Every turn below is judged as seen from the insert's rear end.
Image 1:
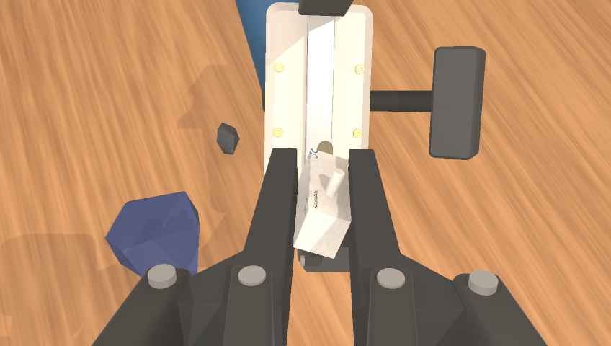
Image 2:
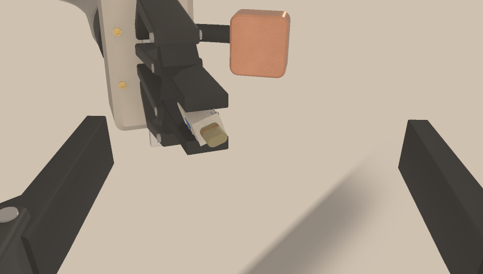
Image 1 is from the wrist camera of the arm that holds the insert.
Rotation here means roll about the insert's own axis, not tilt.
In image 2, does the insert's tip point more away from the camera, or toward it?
toward
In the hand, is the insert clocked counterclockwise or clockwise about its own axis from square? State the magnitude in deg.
clockwise, 18.8 degrees
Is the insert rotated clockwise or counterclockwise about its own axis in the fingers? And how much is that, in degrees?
clockwise, 18.8 degrees
